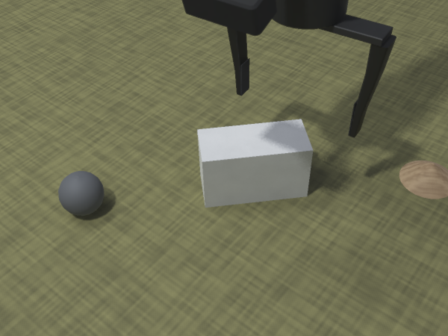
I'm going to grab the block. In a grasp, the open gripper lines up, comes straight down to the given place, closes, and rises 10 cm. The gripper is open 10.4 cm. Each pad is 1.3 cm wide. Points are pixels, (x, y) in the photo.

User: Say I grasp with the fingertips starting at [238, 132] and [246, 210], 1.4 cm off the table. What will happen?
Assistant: It's held firmly, and lifts cleanly.
